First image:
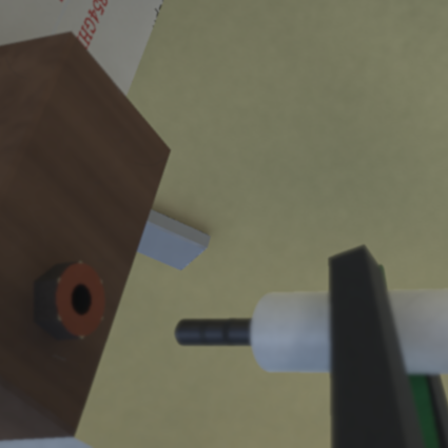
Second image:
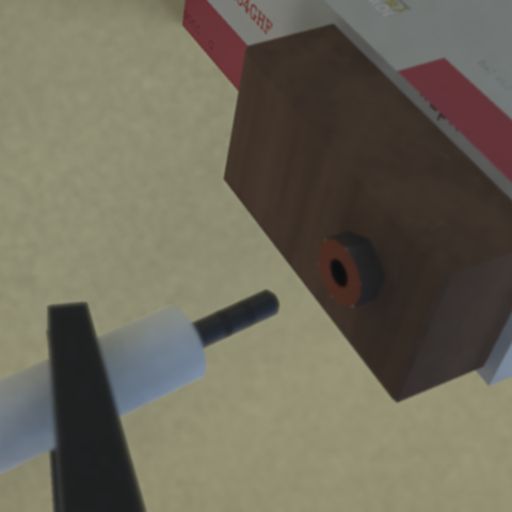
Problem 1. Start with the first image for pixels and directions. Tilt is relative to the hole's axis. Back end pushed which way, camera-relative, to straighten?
Away from the camera.
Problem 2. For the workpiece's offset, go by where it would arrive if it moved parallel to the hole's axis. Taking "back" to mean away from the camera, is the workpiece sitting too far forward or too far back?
too far back
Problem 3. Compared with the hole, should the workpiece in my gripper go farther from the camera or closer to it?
It should go closer to the camera.
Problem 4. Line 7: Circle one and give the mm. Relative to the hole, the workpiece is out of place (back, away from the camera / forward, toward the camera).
Back, away from the camera, 2 mm
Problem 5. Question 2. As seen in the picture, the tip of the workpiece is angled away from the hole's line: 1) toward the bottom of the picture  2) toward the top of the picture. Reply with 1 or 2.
2
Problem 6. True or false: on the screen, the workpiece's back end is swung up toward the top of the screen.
False
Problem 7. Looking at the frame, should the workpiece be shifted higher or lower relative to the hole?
Higher
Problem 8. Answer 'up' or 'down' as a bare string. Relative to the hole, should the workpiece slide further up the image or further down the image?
up
